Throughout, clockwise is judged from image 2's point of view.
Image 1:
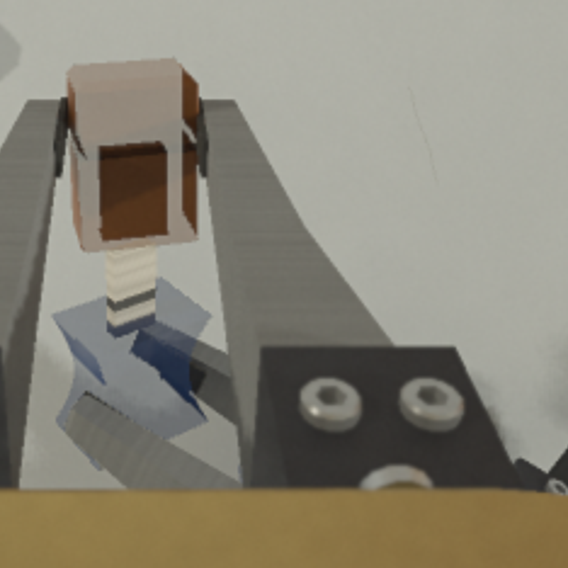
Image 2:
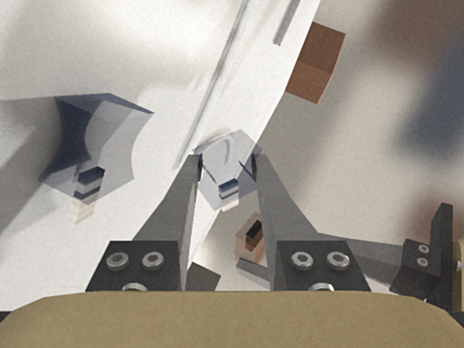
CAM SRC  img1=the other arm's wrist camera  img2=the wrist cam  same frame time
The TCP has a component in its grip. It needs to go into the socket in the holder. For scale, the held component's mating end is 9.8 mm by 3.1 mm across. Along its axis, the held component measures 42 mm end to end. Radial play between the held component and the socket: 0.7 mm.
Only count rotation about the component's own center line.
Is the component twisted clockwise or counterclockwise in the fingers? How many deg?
31 degrees counterclockwise
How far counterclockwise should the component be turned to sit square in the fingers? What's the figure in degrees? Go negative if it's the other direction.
-31
